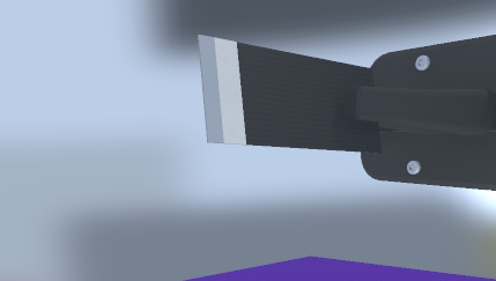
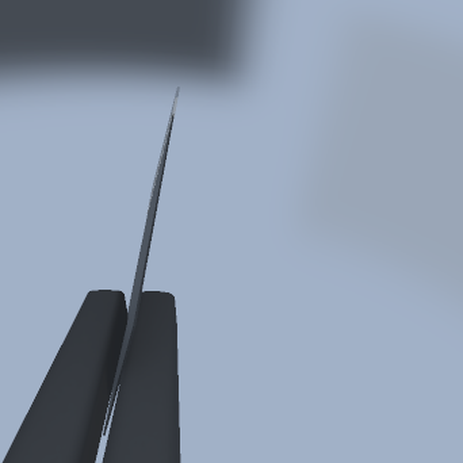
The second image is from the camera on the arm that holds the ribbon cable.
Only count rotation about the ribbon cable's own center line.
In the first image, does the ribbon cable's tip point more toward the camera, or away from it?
toward
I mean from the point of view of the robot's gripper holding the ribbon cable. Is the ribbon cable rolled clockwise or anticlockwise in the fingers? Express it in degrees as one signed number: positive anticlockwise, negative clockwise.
-15.0
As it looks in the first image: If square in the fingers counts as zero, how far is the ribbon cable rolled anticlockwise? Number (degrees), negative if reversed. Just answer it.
15.0
